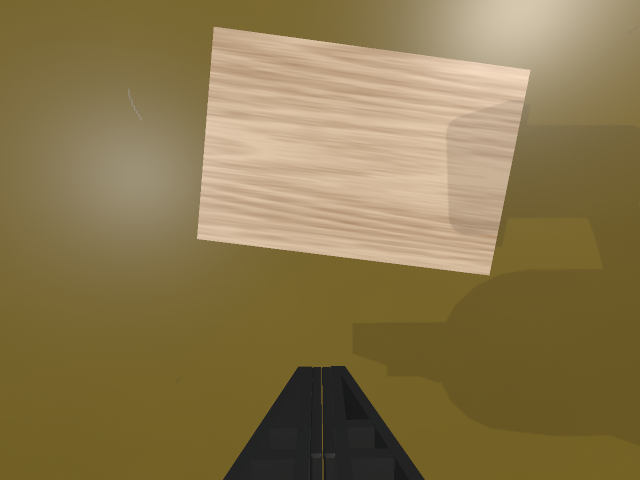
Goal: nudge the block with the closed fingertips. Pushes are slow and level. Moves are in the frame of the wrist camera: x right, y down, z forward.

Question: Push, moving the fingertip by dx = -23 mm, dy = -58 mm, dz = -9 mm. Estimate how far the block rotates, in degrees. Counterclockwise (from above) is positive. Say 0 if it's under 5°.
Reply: -32

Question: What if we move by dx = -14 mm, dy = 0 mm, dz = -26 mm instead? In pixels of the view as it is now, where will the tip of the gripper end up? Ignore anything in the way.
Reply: [253, 432]

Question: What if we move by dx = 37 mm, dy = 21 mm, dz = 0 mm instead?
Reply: [457, 461]
